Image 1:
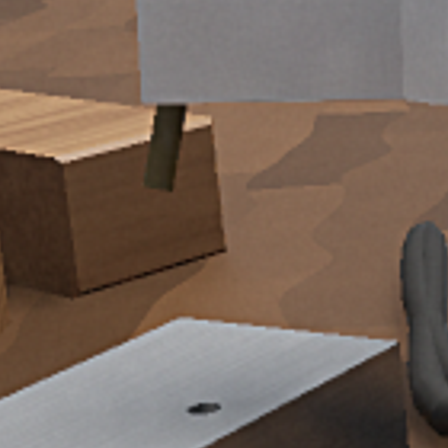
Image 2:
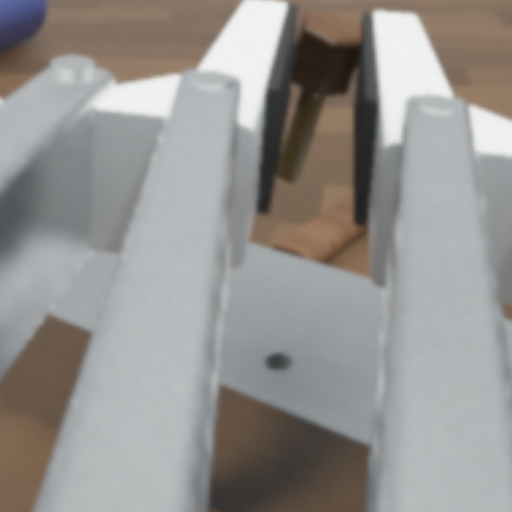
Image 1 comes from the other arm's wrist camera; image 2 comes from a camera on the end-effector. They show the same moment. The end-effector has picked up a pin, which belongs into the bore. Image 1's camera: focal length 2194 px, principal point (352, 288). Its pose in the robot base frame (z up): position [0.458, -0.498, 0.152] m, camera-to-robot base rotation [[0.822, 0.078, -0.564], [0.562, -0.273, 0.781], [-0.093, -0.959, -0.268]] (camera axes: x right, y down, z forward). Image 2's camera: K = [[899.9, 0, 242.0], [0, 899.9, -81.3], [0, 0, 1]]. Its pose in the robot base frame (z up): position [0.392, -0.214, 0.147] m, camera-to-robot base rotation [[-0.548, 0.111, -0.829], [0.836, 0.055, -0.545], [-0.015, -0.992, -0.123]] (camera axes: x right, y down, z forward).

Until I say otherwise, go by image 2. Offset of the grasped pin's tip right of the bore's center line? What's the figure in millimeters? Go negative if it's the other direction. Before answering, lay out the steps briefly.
Tip at (287, 174), bore at (278, 361)
Gap along the axis ≈ 30.0 mm
Pushed straight in, it lands at (289, 350)
Its miss has a component of 11.2 px right
Scale that way ≈ 6.2 px/mm
Offset = 11.2 / 6.2 = 1.8 mm
Answer: 1.8
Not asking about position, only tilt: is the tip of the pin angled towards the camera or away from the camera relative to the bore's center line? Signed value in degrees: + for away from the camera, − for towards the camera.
15
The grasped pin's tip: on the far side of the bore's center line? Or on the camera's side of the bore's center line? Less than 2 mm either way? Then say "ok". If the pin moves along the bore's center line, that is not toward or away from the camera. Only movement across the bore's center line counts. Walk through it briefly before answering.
Image 2: tip at (287, 174), bore at (278, 361)
Image 1: tip at (157, 189), bore at (204, 408)
Let g be the gap along the axis, d the offset away from image 2's camera, and s the offset to the right in image 2
s ≈ 1.8 mm
In image 2 it looks 26.7 mm out along the axis: 0.84 g + 0.55 d = 26.7
In image 1 it looks -2.7 mm across the axis (right is positive): -0.99 d + 0.16 s = -2.7
Solving: g = 29.8 mm, d = 3.0 mm
Answer: Far side
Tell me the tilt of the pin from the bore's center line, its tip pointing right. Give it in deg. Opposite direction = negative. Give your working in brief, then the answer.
Tip at (287, 174)
20 mm back along its center line: (321, 68)
If it were straight, that would be at (286, 51)
The difference has a component of 33.4 px right
At about 6.53 px/mm, that's 33.4 / 6.53 = 5.1 mm
Its top leans asin(5.1 / 20) = 15° that way, so its tip points left
Answer: -15
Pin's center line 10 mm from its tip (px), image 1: (170, 114)
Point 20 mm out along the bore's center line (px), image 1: (187, 264)
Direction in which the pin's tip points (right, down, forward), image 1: [-0.17, 0.99, 0.03]
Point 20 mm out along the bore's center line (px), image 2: (277, 243)
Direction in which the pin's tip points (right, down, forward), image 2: [-0.23, 0.90, 0.37]
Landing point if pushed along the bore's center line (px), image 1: (183, 405)
